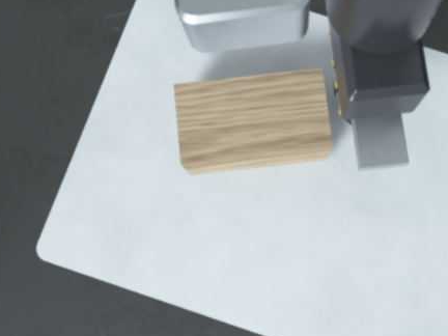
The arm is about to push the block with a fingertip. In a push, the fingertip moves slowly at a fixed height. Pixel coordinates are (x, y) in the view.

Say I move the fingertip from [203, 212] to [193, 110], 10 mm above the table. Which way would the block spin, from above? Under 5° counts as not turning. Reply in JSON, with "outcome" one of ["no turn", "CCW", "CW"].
{"outcome": "CW"}
